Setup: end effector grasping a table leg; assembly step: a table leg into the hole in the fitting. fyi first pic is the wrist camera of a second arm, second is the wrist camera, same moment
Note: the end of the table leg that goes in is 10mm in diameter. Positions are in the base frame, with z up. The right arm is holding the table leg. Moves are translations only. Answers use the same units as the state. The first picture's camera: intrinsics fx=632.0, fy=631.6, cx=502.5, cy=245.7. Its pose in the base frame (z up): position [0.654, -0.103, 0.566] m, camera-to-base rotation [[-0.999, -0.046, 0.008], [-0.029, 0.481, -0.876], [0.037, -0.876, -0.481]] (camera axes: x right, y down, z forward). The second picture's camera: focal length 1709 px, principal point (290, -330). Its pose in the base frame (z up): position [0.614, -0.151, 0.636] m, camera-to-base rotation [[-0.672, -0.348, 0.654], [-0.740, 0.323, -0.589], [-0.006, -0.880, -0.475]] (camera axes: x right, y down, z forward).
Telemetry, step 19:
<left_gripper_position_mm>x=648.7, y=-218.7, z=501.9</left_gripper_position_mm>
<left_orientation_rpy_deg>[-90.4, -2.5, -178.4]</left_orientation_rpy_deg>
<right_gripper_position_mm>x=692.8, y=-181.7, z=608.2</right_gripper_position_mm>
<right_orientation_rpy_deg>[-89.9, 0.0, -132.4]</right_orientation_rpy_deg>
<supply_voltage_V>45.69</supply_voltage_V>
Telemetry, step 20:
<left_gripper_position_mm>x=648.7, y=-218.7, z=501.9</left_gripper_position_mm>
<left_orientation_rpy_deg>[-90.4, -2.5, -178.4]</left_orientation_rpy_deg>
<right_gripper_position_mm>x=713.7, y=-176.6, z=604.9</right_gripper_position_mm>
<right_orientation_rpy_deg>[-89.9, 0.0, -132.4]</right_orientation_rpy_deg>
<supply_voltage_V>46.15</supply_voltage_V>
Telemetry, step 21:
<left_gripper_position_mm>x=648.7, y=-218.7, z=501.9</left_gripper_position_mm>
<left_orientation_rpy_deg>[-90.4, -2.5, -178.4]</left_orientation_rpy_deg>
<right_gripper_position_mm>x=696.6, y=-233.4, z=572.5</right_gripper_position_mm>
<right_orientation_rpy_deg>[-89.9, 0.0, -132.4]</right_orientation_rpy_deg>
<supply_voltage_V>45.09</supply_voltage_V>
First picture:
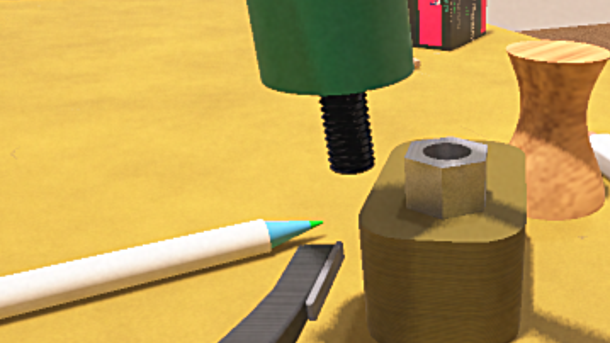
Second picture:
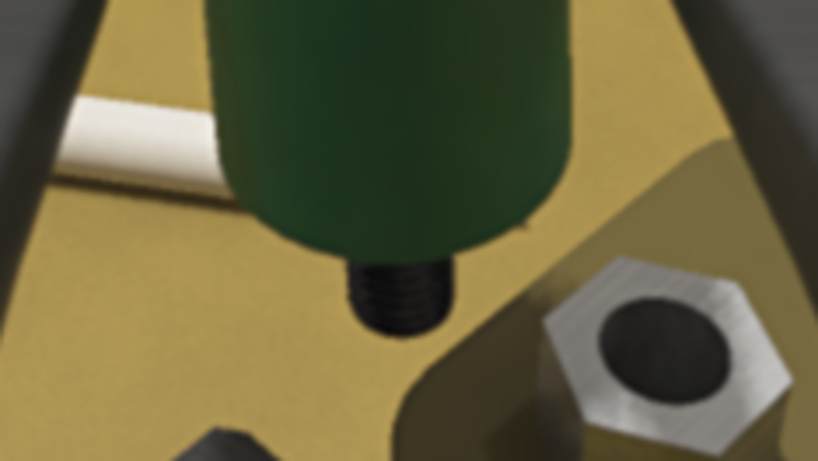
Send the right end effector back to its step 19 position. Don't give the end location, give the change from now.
x=-3.8, y=51.7, z=35.7

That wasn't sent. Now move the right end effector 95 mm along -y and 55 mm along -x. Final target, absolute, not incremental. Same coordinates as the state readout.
x=641.6, y=-328.4, z=572.5
